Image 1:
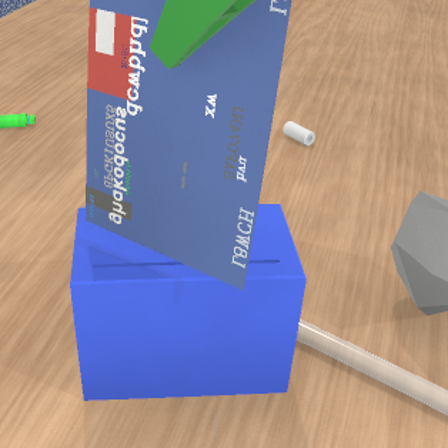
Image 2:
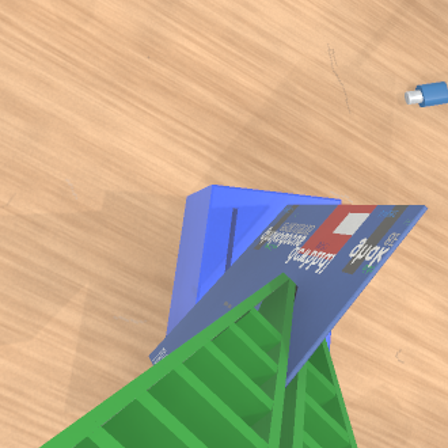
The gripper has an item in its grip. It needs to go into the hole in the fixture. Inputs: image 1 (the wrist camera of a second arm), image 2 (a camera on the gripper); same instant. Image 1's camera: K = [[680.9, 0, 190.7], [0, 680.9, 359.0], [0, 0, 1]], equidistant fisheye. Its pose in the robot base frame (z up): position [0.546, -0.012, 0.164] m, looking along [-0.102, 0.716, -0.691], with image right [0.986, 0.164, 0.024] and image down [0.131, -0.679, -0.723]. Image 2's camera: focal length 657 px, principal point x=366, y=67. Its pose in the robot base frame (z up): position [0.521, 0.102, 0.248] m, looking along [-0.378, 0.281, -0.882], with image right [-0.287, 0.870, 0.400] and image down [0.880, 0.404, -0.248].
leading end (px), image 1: x=160, y=252
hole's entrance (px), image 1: x=187, y=263
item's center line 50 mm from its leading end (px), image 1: x=173, y=85
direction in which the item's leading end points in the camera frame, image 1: [-0.09, 0.73, 0.68]
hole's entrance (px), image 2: x=223, y=305
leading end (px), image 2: x=223, y=276
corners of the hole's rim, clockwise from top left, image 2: x=232, y=210, x=237, y=211, x=213, y=407, x=207, y=407
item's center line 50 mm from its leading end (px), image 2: x=270, y=300
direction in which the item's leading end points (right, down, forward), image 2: [-0.40, 0.18, 0.90]
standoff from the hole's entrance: 5.4 mm
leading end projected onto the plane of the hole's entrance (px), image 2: x=219, y=275
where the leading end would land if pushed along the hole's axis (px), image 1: x=160, y=268
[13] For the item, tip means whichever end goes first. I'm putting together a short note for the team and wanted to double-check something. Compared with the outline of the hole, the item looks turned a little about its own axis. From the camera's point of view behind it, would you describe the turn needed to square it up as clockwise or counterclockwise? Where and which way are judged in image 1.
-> Counterclockwise
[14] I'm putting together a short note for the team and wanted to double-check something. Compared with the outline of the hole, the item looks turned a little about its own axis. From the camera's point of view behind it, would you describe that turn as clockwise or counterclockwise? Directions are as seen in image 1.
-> Clockwise
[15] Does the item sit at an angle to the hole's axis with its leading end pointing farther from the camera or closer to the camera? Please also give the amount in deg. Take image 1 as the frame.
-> 0 deg
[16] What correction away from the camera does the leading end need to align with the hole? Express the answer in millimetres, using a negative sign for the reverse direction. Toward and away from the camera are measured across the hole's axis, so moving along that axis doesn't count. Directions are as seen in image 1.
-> 2.7
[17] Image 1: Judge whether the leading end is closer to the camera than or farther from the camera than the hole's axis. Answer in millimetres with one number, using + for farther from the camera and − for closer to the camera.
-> -2.7
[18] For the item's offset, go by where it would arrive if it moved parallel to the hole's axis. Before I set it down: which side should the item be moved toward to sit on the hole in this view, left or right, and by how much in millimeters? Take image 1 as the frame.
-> Right, 7.7 millimeters
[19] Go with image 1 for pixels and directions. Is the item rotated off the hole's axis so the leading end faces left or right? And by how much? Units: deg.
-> left, 4 deg
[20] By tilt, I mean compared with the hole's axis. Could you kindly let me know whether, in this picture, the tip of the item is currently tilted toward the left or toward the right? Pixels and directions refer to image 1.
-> The tip is tilted toward the left.
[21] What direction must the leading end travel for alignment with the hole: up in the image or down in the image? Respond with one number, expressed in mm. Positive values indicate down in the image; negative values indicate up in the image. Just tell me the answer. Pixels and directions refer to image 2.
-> 8.0
